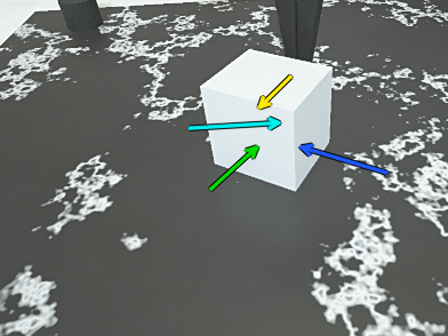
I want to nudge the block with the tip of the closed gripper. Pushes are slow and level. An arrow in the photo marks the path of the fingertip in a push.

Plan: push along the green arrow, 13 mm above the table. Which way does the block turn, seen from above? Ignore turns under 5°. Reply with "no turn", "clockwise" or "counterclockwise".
no turn
